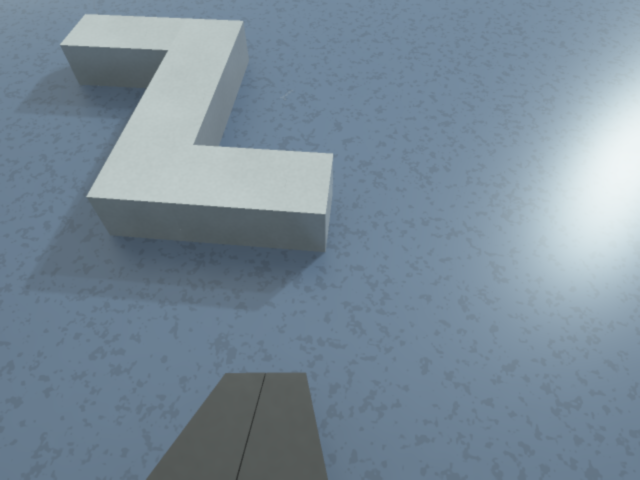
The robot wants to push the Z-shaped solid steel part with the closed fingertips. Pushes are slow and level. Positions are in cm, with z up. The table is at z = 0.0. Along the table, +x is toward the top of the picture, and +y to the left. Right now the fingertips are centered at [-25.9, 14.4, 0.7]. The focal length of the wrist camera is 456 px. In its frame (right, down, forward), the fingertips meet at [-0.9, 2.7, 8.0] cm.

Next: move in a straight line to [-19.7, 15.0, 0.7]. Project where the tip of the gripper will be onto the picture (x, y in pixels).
[259, 154]

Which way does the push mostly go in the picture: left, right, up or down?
up

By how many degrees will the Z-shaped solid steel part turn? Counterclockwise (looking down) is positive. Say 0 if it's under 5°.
12

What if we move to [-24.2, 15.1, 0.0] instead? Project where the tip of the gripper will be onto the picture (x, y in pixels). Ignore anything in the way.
[244, 323]

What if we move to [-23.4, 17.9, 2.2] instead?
[78, 231]
